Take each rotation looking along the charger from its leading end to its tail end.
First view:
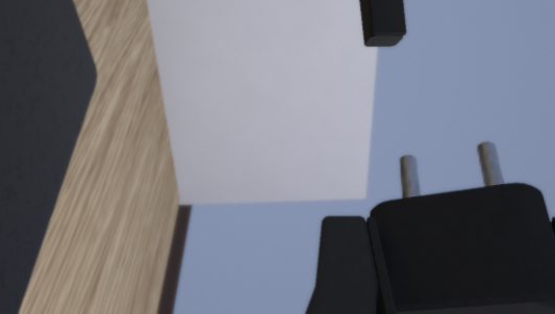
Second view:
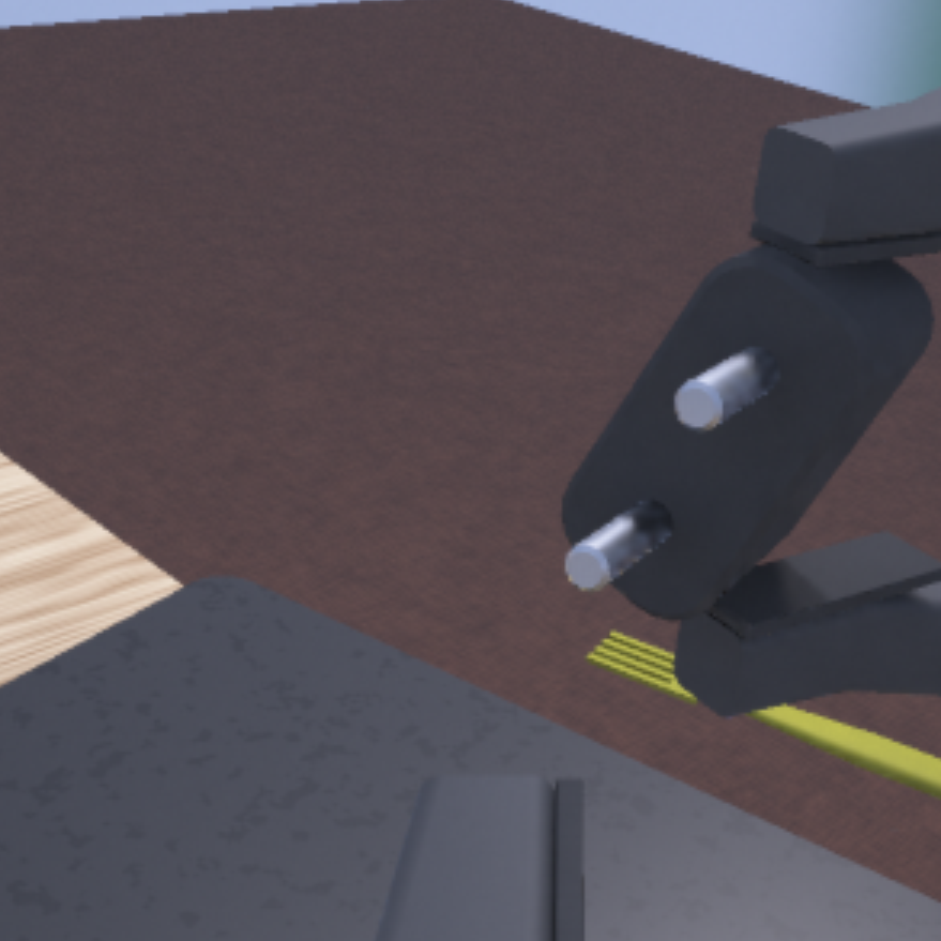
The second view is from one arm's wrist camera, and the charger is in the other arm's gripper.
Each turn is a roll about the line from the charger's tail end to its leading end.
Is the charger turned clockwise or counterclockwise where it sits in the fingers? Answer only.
clockwise
